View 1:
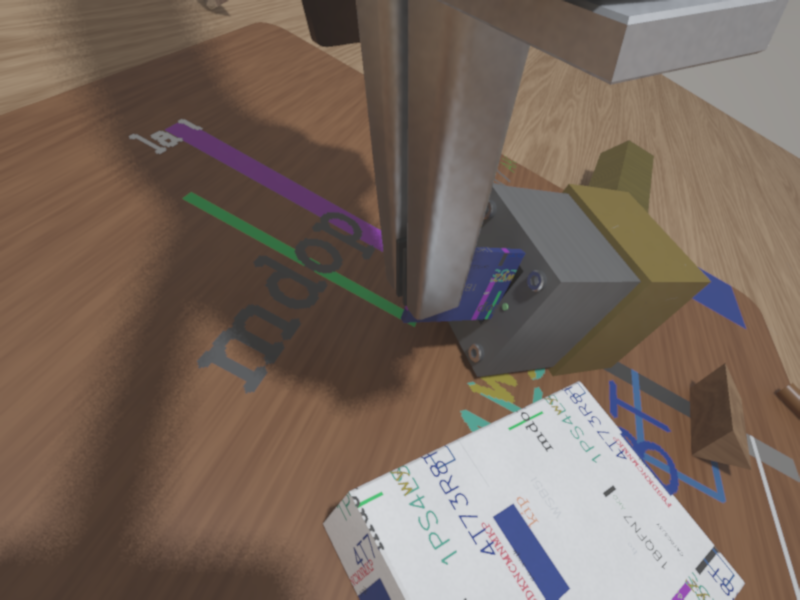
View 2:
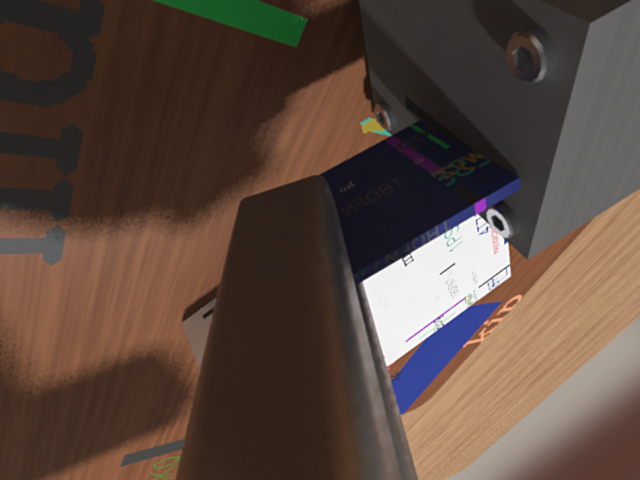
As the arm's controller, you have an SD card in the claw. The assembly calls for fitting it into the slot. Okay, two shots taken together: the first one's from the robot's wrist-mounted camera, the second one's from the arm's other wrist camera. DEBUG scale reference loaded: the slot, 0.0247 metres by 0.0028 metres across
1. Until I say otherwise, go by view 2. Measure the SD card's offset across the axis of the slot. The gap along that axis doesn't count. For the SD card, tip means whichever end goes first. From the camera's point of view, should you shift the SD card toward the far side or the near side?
The far side
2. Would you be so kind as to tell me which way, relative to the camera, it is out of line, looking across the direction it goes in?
Toward the camera
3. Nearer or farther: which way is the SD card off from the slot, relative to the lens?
Nearer
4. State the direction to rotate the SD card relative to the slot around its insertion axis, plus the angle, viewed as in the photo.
clockwise, 11°
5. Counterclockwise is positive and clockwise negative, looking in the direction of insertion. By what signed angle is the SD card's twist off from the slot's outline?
+11°
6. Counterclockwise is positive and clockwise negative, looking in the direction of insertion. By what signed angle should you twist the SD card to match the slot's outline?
-11°
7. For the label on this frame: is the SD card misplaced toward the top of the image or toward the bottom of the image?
Bottom
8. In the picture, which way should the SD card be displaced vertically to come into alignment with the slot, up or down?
Up
